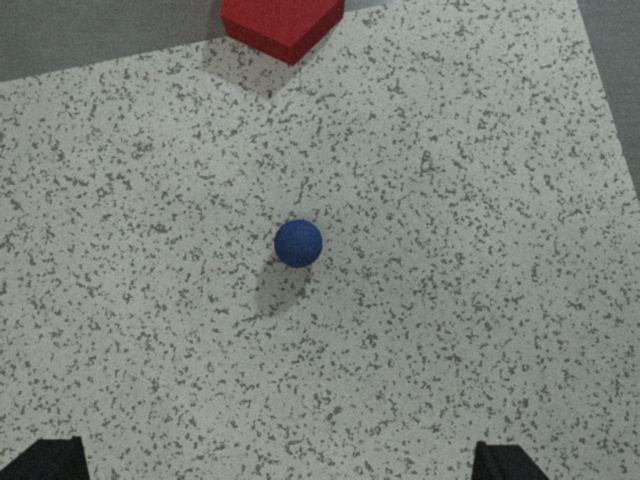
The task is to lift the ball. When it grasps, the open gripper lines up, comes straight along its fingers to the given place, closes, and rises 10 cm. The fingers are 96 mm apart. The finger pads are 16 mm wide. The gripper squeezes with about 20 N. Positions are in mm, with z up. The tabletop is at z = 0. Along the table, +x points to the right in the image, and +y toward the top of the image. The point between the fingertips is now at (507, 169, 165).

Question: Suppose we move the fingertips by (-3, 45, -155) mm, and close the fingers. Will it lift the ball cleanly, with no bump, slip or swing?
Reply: No.

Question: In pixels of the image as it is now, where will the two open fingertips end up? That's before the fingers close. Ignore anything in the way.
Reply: (223, 284) and (376, 285)

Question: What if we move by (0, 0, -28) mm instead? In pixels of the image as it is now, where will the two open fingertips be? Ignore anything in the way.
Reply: (136, 424) and (440, 427)

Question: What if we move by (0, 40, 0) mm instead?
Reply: (97, 300) and (465, 304)
